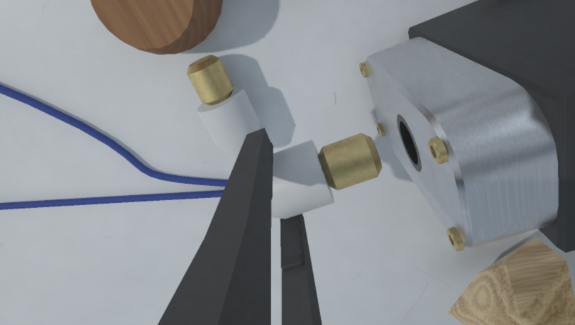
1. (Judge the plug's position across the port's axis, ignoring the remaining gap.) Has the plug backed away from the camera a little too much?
No
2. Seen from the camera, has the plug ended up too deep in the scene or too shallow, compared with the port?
Too shallow
